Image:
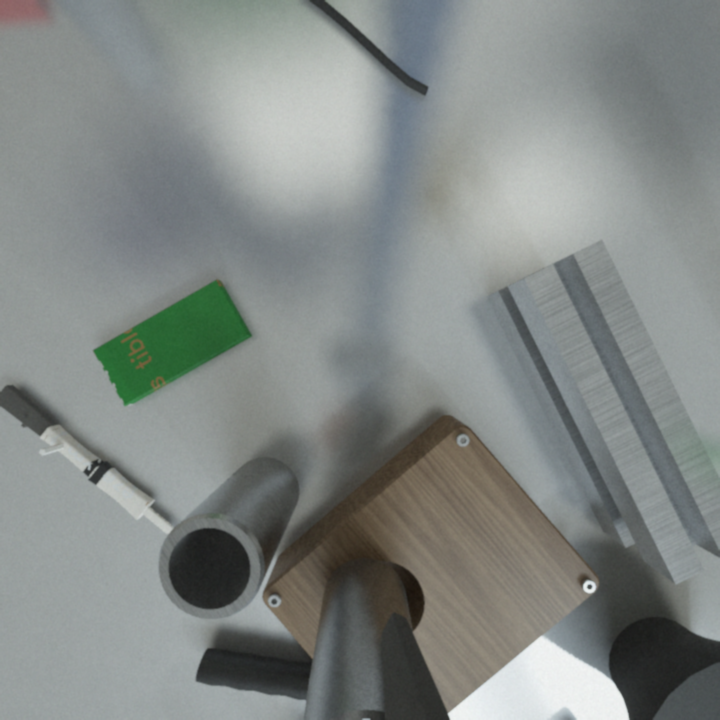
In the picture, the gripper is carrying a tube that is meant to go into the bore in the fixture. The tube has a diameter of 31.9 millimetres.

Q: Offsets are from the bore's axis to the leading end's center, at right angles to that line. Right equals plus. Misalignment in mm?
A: -7 mm
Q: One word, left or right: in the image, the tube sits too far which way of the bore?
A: left
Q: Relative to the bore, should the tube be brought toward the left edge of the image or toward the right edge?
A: It should be brought toward the right edge.
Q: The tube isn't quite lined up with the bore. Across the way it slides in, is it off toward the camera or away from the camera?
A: toward
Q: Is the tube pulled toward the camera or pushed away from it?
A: pulled
